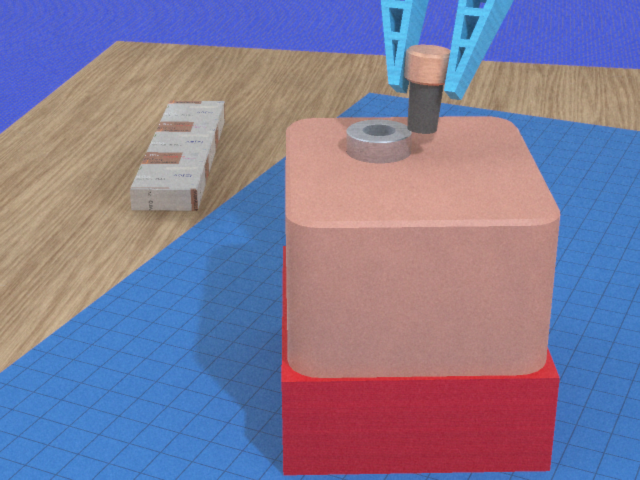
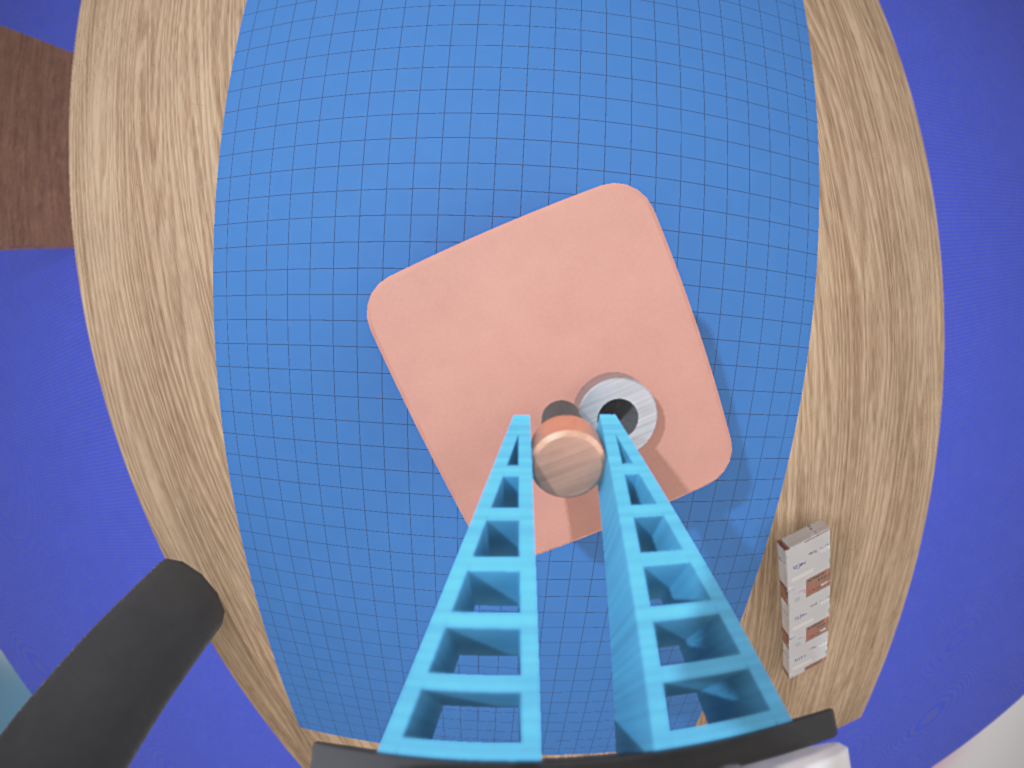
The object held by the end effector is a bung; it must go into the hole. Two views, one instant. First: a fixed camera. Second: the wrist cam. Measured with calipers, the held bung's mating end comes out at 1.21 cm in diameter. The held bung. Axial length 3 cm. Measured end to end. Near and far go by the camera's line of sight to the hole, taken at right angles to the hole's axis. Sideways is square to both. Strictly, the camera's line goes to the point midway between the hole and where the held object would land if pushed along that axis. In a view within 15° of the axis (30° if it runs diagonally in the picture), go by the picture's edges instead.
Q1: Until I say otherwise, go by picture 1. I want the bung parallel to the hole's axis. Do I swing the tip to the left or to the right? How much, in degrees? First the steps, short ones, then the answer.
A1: Tip at (421, 129)
20 mm back along its center line: (427, 76)
If it were straight, that would be at (424, 76)
The difference has a component of 3.5 px to the right
At about 2.79 px/mm, that's 3.5 / 2.79 = 1.3 mm
Its back end leans asin(1.3 / 20) = 4° that way, so its tip points to the left
Final answer: 4° right

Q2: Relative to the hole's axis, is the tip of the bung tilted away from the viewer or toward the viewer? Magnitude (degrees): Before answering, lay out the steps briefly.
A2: Tip at (421, 129)
20 mm back along its center line: (427, 76)
If it were straight, that would be at (424, 76)
The difference has a component of 0.9 px away from the viewer
At about 0.85 px/mm, that's 0.9 / 0.85 = 1.1 mm
Its back end leans asin(1.1 / 20) = 3° that way, so its tip points toward the viewer
Final answer: 3° toward

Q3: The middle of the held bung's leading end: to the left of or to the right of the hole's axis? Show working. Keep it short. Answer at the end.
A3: Tip at (421, 129), hole at (379, 130)
Gap along the axis ≈ 3.1 mm
Pushed straight in, it lands at (421, 137)
Its miss has a component of 42.8 px to the right
Scale that way ≈ 2.7 px/mm
Offset = 42.8 / 2.7 = 15.9 mm
Final answer: right

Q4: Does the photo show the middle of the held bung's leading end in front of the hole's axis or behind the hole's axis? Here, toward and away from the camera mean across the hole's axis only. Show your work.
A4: Picture 1: tip at (421, 129), hole at (379, 130)
Picture 2: tip at (561, 418), hole at (618, 419)
Let g be the gap along the axis, d the offset away from picture 1's camera, and s the offset to the right in picture 1
s ≈ 15.8 mm
In picture 1 it looks 0.6 mm out along the axis: 0.94 g + 0.35 d - 0.01 s = 0.6
In picture 2 it looks -9.5 mm out along the axis: 0.37 g + 0.88 d - 0.32 s = -9.5
Solving: g = 3.2 mm, d = -6.4 mm
Final answer: in front
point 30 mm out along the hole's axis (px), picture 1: (380, 52)
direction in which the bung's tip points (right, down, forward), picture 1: [-0.07, 0.92, 0.39]
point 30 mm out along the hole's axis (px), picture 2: (645, 457)
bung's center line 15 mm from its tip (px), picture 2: (564, 440)
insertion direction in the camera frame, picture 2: [0.00, -0.22, 0.97]
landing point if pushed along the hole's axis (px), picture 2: (559, 415)

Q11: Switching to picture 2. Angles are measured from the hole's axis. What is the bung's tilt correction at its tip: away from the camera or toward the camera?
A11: The tip needs 2° away from the camera.

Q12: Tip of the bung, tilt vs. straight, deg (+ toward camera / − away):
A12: 2°

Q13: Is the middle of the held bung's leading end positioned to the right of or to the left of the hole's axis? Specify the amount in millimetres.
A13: 14.2 mm left

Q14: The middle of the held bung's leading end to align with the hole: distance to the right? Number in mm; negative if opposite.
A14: 14.2
